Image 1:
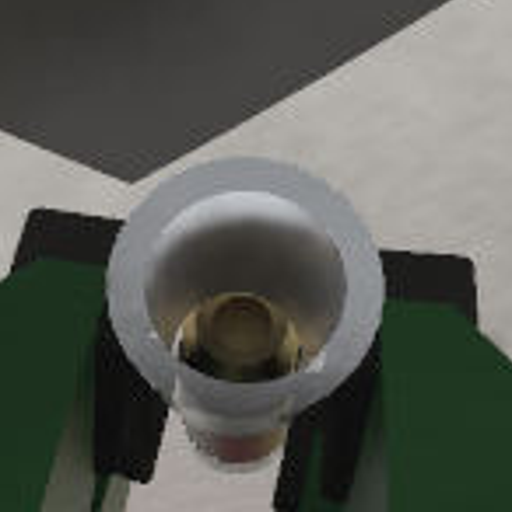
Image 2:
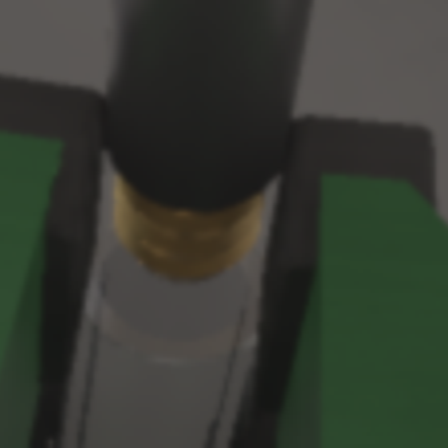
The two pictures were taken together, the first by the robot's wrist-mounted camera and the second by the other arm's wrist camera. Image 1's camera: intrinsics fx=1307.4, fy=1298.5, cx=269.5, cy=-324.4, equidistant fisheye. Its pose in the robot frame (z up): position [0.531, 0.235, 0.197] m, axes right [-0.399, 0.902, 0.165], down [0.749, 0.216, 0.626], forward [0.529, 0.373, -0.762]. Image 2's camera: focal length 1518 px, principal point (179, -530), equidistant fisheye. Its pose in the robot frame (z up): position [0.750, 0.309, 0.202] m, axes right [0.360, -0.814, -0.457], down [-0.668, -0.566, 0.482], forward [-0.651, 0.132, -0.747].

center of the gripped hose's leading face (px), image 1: (237, 353)
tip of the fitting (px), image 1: (241, 322)
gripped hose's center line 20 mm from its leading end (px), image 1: (239, 332)
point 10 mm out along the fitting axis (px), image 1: (243, 290)
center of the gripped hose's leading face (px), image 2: (174, 283)
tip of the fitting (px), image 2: (184, 236)
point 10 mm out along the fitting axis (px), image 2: (177, 297)
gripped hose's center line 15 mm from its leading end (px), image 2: (154, 392)
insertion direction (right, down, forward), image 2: [0.06, -0.88, -0.48]
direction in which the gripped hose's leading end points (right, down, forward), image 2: [0.11, -0.94, -0.31]
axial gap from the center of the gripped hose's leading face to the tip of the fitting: 1.6 mm
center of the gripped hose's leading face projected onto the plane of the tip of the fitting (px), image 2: (175, 273)
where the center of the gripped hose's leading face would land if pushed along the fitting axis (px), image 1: (237, 357)
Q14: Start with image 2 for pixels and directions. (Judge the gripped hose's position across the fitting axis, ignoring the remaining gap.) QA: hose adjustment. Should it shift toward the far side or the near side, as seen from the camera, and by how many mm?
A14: Far side, 3.7 mm
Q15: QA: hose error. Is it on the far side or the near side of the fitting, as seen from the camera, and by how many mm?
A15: Near side, 3.7 mm
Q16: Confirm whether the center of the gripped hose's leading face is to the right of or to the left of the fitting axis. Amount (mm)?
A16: 0.4 mm left
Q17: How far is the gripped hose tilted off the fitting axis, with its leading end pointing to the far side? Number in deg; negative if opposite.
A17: +10
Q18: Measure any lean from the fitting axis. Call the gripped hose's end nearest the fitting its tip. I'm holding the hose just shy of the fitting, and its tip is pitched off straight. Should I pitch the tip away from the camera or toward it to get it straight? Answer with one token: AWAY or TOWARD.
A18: TOWARD
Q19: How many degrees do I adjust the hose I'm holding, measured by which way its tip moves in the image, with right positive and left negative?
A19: -2°
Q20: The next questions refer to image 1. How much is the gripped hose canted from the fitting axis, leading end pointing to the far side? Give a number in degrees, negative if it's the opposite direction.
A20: +11
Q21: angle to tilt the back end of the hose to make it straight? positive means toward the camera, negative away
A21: -11°
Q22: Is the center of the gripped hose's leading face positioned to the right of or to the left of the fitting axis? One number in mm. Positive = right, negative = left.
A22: -0.3
